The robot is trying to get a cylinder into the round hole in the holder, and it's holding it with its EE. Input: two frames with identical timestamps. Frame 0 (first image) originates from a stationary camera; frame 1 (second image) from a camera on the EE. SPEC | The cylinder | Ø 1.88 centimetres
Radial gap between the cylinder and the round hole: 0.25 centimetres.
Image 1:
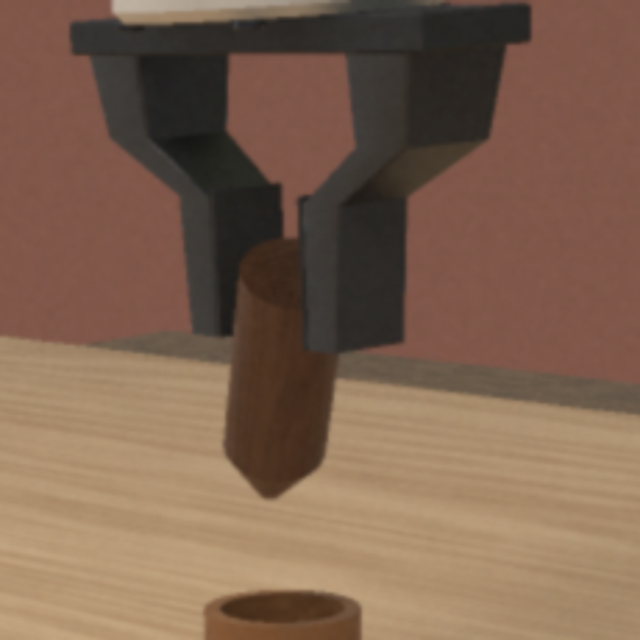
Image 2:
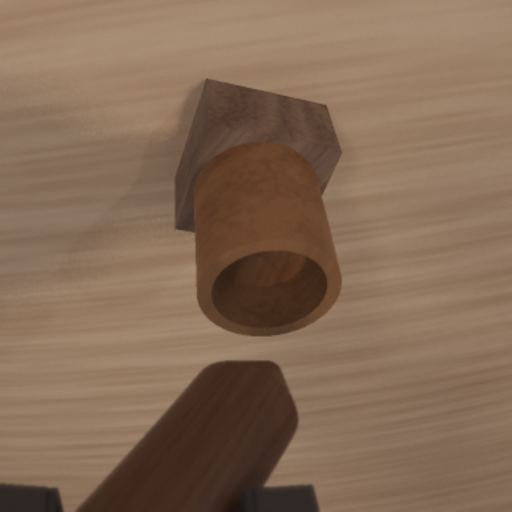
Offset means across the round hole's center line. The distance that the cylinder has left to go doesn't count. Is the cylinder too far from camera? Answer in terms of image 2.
No
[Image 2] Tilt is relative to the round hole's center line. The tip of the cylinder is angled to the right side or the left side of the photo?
It is angled to the right side.
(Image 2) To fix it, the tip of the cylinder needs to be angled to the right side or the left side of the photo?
It needs to be angled to the left side.
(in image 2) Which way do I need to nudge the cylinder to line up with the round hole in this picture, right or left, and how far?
Right, 1.7 mm
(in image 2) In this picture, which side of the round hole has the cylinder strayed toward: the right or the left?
It has strayed toward the left.
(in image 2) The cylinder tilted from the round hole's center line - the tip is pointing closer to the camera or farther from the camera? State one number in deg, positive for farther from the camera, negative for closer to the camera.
22
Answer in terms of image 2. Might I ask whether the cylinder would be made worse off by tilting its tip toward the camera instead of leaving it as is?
No
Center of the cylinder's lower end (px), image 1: (269, 491)
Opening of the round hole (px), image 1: (282, 607)
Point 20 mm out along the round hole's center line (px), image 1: (281, 503)
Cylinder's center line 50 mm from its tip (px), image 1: (294, 277)
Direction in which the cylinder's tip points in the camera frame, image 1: [-0.04, 0.62, 0.78]
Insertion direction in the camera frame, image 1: [0.03, 0.95, 0.32]
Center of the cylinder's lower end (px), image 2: (270, 371)
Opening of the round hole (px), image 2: (269, 291)
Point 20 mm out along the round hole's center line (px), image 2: (279, 371)
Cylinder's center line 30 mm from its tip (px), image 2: (189, 481)
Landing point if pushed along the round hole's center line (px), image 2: (258, 275)
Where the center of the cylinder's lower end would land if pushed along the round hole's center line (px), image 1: (270, 614)
